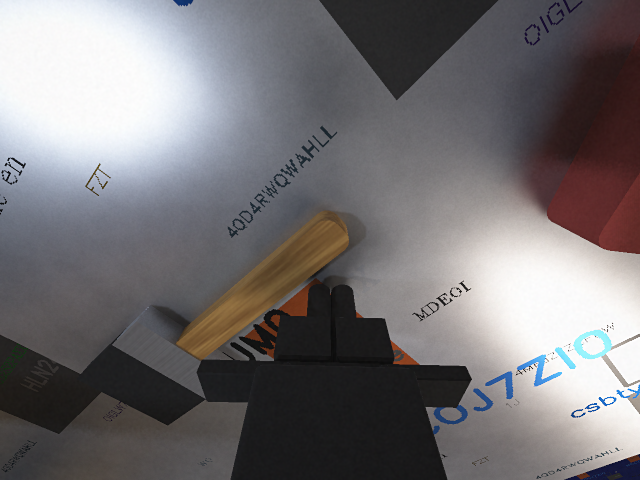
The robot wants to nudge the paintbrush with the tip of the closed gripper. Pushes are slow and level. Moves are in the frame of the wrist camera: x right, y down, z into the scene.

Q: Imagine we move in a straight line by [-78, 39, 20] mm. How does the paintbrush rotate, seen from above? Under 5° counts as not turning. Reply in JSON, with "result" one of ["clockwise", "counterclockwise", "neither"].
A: {"result": "neither"}

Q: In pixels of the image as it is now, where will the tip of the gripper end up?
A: [198, 355]

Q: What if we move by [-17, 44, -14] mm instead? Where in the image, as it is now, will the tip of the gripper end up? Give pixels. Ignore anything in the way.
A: [295, 397]
